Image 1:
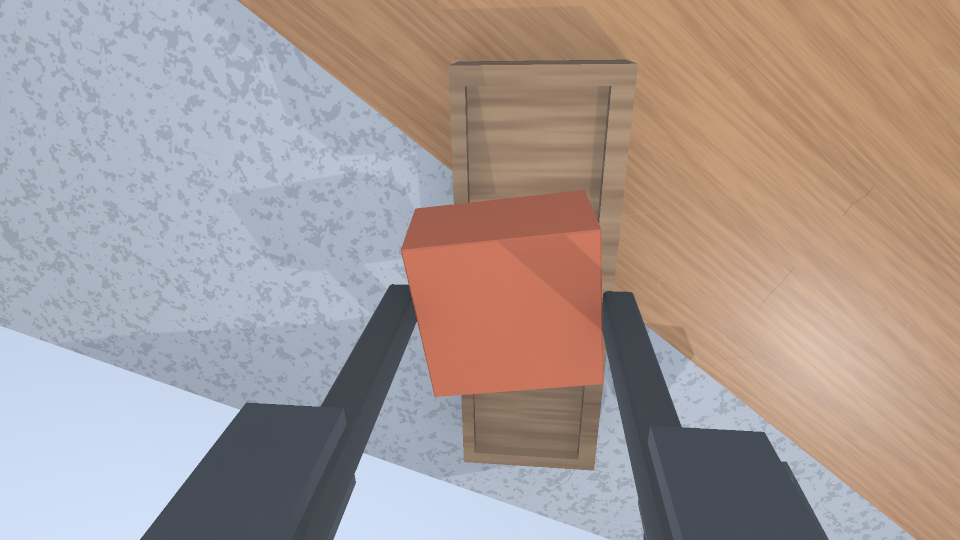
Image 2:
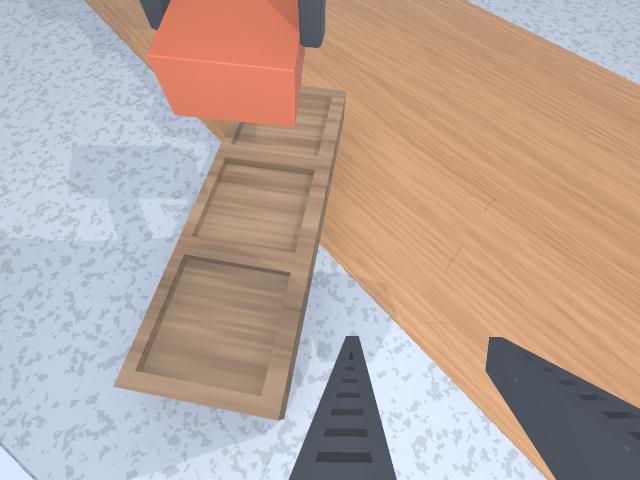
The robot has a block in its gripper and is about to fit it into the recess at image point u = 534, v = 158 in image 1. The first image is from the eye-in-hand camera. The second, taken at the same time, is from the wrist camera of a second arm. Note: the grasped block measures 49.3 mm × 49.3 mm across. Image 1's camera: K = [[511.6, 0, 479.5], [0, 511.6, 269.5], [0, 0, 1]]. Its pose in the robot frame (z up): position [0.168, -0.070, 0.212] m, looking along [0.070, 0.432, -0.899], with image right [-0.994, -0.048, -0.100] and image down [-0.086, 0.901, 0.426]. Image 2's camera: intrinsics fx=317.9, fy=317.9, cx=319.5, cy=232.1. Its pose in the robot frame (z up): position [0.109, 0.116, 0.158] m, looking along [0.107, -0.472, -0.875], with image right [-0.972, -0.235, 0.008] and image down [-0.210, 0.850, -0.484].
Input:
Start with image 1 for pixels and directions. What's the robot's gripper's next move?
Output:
Swing the block's rear end 4° to the left and 4° toward the viewer, pivoting on its leading end. Roll it 6° clockwise, as seen from its rear end. Shift the block 6 mm to the right and 26 mm toward the viewer. Then slide it straight in.
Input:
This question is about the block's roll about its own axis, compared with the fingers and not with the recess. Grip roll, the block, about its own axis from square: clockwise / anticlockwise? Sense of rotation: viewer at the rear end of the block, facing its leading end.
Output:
Anticlockwise
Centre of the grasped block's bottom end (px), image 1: (507, 272)
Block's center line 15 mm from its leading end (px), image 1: (508, 297)
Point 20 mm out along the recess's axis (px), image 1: (534, 172)
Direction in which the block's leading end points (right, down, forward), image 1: [0.03, -0.49, 0.87]
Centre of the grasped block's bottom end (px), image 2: (245, 79)
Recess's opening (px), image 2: (284, 119)
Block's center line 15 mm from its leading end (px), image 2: (239, 47)
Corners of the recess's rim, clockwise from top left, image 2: (254, 86), (332, 96), (318, 156), (230, 143)
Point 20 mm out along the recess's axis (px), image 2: (280, 89)
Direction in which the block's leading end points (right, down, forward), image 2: [-0.06, 0.41, 0.91]
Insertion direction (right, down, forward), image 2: [-0.01, 0.48, 0.88]
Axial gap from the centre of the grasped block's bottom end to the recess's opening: 43 mm
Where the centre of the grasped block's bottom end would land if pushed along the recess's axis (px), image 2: (260, 148)
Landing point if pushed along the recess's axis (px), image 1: (513, 224)
